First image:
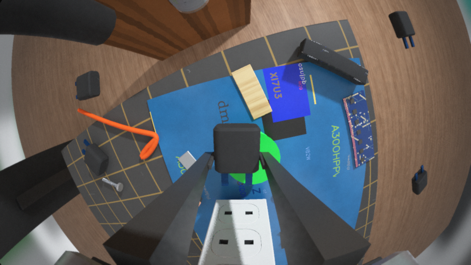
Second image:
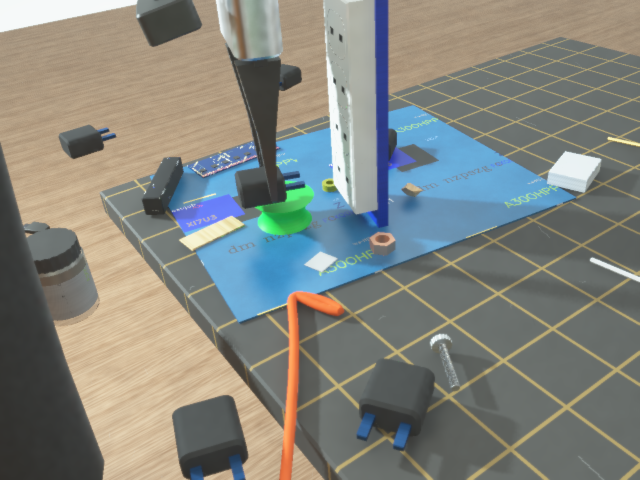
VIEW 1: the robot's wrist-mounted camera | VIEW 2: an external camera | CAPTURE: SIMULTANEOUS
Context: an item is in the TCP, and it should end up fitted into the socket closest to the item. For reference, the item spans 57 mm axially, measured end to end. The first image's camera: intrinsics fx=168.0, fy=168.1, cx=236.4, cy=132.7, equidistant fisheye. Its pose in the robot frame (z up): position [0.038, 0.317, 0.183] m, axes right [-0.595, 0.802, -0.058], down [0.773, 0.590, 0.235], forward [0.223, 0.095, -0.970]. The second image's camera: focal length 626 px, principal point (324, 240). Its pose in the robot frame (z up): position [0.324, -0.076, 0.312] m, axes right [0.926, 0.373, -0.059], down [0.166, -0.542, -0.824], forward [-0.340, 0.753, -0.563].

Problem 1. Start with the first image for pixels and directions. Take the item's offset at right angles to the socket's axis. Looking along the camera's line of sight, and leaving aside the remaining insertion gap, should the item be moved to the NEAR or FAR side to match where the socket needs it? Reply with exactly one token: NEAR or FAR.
FAR
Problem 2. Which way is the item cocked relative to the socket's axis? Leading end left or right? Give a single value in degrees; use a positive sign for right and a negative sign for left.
-3
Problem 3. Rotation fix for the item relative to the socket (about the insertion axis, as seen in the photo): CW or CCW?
CW
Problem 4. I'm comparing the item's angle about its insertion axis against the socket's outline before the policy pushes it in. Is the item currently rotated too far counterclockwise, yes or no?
Yes.
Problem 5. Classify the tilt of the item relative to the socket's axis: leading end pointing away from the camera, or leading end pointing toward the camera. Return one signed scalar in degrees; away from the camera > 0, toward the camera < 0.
0
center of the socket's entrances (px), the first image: (238, 213)
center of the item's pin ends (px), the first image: (236, 185)
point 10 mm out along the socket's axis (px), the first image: (238, 205)
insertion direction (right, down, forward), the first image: [0.05, 0.97, 0.23]
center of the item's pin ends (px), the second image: (302, 179)
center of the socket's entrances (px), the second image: (342, 174)
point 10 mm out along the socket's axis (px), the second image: (332, 176)
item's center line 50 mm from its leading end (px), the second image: (245, 188)
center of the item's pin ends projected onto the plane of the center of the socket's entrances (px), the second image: (342, 170)
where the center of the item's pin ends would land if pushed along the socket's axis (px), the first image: (238, 215)
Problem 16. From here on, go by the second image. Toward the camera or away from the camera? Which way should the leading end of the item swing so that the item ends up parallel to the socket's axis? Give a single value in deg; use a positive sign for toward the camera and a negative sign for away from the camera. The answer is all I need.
-3
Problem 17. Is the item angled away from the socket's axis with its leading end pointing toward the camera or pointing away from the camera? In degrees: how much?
toward, 3°
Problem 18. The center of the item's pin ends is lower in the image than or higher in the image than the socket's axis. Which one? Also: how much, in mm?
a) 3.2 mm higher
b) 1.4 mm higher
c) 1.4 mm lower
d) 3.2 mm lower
a
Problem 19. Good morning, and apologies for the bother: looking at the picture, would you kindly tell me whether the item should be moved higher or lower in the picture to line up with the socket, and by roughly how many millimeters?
Lower, by 3.2 mm
